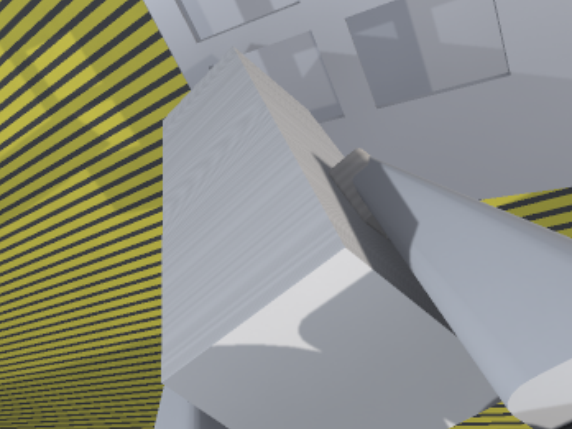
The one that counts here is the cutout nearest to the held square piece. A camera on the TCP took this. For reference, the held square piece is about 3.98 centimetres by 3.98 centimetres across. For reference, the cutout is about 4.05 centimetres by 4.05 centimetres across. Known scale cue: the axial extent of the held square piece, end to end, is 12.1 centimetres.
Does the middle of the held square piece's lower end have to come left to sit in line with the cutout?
no
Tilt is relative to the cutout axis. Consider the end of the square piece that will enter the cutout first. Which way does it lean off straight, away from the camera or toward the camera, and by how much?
Away from the camera, 13°
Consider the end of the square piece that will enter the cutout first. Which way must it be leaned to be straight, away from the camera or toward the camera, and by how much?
Toward the camera, 13°
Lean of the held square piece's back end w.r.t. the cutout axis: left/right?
right
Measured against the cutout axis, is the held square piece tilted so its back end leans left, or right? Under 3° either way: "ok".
right
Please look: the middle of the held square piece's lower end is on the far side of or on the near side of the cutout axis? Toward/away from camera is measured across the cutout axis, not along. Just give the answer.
far side
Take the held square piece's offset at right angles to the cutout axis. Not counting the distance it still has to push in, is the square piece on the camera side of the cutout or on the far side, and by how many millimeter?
On the far side, 5 mm.
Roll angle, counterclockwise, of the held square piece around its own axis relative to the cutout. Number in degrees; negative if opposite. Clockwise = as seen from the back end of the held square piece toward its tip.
+23
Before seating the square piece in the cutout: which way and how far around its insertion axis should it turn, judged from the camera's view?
clockwise 23°
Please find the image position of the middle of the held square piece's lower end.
(233, 115)
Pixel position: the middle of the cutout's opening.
(275, 91)
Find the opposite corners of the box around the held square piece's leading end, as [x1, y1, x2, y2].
[163, 45, 308, 176]
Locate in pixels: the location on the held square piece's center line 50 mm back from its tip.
(255, 176)
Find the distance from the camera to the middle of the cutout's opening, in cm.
20.4 cm
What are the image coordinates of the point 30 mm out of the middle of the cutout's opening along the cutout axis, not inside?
(272, 135)
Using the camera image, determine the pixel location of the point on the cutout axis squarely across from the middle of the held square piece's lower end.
(274, 108)
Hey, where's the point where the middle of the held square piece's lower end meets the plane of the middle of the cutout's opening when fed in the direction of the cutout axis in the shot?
(237, 98)
